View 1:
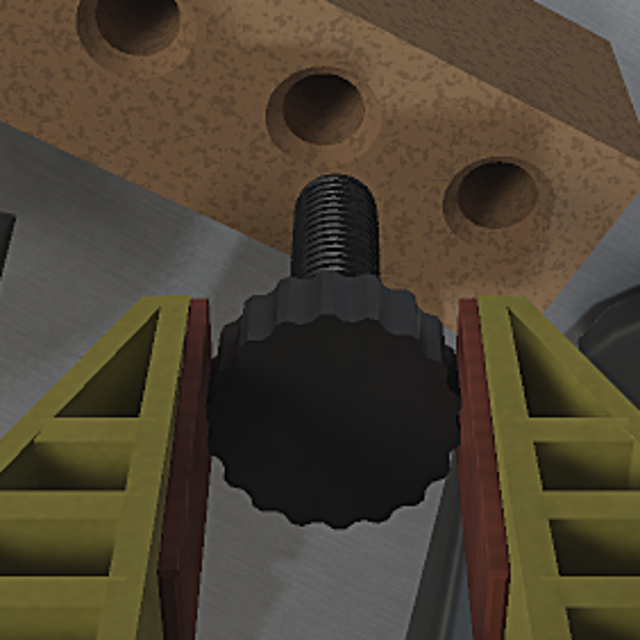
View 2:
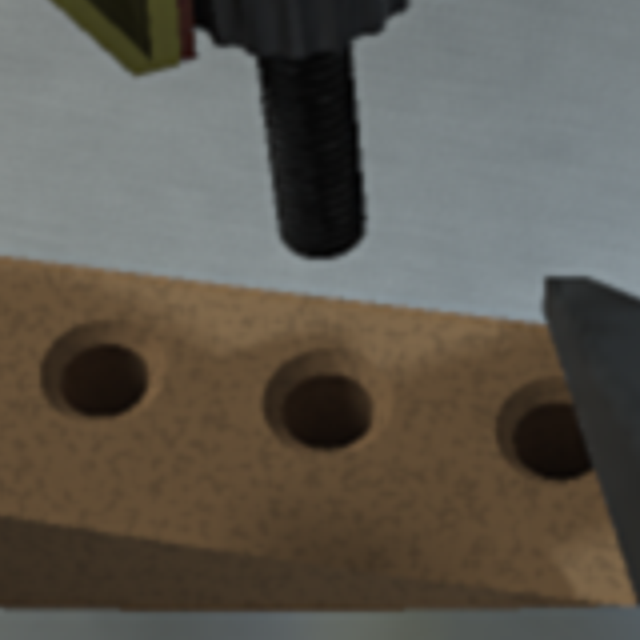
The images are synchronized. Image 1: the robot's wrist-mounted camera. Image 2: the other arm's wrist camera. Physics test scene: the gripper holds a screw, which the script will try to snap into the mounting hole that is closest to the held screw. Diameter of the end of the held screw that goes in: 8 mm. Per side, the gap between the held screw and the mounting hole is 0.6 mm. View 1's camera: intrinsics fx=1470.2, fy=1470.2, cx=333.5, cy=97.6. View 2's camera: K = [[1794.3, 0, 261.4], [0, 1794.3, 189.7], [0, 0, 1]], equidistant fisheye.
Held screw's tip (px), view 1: (336, 209)
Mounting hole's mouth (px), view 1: (323, 117)
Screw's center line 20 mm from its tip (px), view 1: (334, 321)
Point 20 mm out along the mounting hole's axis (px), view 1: (321, 219)
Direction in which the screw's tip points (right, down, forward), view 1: [0.01, -0.40, 0.92]
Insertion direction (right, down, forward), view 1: [0.00, -0.48, 0.88]
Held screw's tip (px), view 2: (323, 230)
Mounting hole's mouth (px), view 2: (327, 401)
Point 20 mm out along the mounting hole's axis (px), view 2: (319, 275)
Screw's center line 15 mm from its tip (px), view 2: (309, 103)
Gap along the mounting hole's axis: 22.4 mm
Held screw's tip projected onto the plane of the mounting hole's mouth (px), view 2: (331, 374)
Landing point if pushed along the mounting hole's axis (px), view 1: (336, 95)

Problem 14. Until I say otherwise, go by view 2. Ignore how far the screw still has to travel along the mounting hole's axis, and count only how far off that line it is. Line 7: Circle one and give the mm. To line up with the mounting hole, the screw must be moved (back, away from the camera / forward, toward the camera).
Forward, toward the camera, 3.1 mm

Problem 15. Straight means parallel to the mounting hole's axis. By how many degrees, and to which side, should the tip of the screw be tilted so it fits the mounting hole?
2° to the left

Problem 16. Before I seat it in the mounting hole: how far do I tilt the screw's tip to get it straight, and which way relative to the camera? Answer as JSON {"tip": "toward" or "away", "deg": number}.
{"tip": "away", "deg": 5}

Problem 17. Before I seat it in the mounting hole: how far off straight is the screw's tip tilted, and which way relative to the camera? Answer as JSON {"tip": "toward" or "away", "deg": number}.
{"tip": "toward", "deg": 5}

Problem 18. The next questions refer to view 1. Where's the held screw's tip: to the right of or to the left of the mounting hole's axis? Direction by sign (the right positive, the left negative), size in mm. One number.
1.4

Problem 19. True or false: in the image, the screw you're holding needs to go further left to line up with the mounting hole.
True
